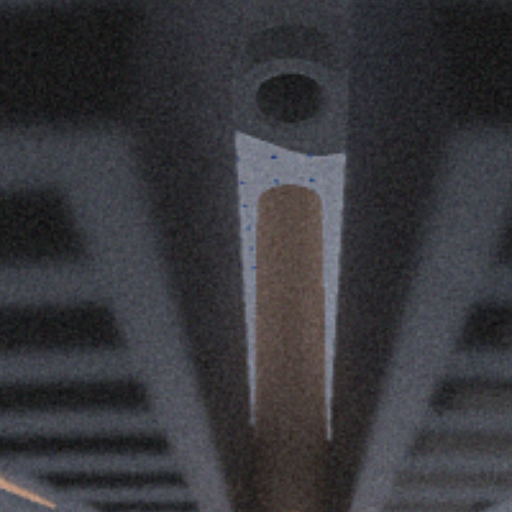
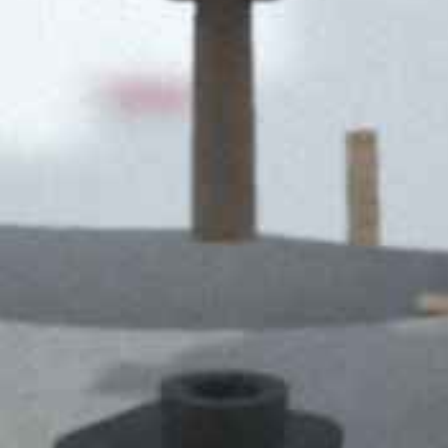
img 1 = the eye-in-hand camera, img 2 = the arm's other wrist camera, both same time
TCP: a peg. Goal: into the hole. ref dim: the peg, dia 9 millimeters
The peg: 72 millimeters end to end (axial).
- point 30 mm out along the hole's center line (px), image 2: (223, 173)
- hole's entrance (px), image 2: (223, 386)
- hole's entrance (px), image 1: (290, 102)
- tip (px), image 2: (224, 242)
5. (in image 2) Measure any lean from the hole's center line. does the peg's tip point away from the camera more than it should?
no
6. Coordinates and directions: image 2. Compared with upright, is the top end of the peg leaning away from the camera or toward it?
away
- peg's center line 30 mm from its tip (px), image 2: (223, 33)
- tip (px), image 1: (289, 203)
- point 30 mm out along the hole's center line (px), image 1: (290, 252)
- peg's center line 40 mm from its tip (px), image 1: (290, 478)
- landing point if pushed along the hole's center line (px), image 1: (289, 107)
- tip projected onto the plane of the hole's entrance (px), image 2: (224, 384)
